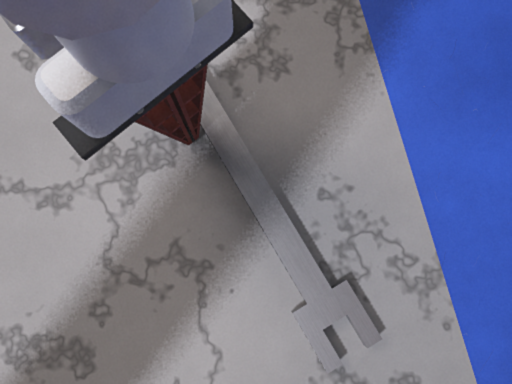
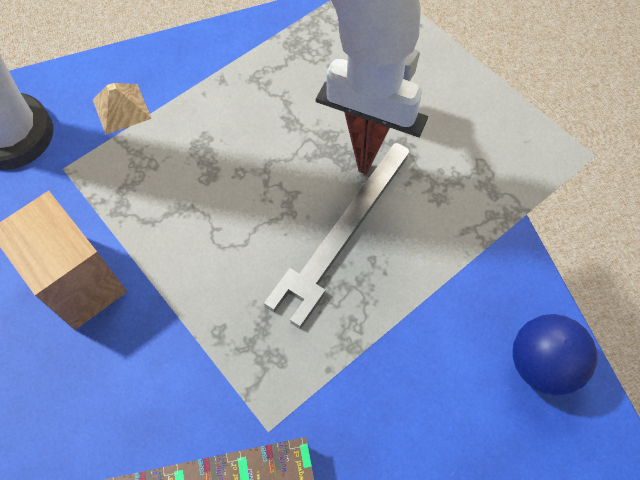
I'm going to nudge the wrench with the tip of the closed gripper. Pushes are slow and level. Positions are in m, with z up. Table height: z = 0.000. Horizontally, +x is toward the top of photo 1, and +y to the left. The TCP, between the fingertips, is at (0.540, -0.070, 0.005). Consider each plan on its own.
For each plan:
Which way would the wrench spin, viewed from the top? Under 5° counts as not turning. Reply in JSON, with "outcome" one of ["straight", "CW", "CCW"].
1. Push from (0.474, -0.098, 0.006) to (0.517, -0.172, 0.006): {"outcome": "CW"}
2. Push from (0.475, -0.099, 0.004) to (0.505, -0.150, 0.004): {"outcome": "CW"}
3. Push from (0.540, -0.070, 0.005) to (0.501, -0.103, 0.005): {"outcome": "straight"}
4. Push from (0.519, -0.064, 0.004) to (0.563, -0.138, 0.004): {"outcome": "CW"}
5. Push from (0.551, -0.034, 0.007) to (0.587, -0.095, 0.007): {"outcome": "CW"}
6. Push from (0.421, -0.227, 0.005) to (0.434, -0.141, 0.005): {"outcome": "CW"}
